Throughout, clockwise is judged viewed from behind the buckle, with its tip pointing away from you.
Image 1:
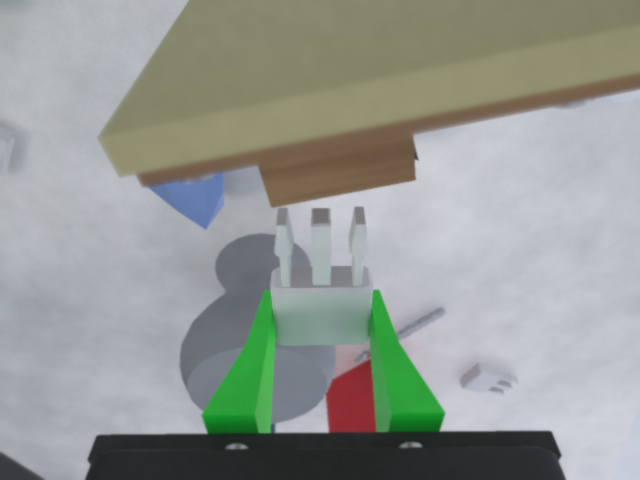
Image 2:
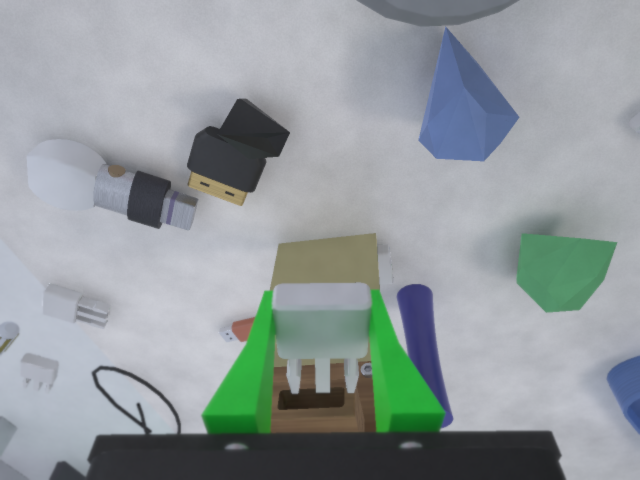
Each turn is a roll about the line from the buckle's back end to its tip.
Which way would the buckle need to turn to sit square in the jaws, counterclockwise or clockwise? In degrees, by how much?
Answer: 0.0°
